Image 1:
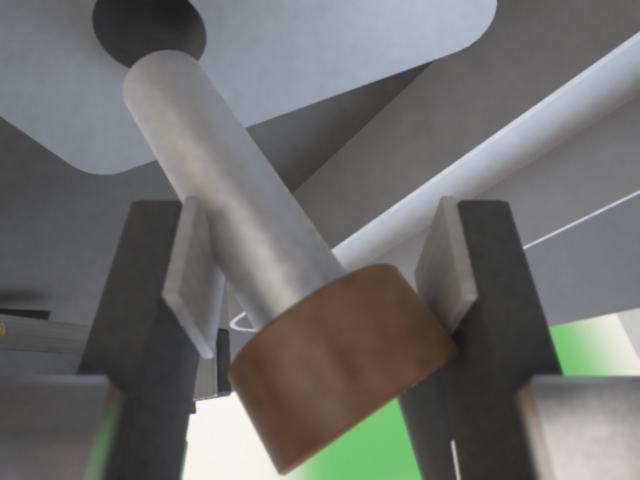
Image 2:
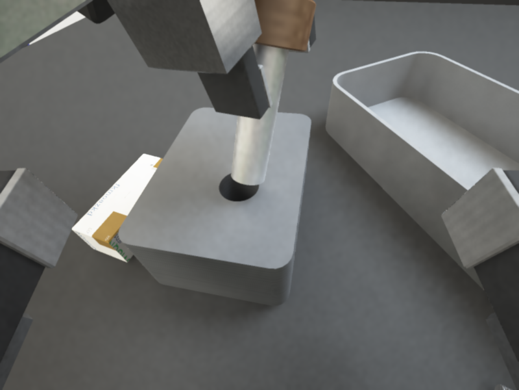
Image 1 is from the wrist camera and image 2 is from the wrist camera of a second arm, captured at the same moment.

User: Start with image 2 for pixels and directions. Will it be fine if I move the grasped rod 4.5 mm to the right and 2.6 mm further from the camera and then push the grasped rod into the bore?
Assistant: Not yet. That move goes the wrong way. Swing the grasped rod's rear end 14.7 deg to the left and 17.8 deg nearer to the camera, pivoting on its tip. Shift the grasped rod 4.5 mm to the left and 2.6 mm further from the camera. Then guide it straight in.
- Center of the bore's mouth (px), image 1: (151, 33)
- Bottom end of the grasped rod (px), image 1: (165, 87)
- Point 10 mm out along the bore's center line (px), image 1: (151, 74)
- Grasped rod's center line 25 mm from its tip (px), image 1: (231, 190)
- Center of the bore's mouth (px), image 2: (239, 185)
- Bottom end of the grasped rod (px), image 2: (248, 176)
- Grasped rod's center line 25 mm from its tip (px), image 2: (256, 118)
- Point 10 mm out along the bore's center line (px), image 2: (236, 170)
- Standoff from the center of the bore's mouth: 7.6 mm
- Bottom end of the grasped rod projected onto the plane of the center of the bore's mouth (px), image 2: (249, 188)
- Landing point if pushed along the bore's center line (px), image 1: (165, 57)
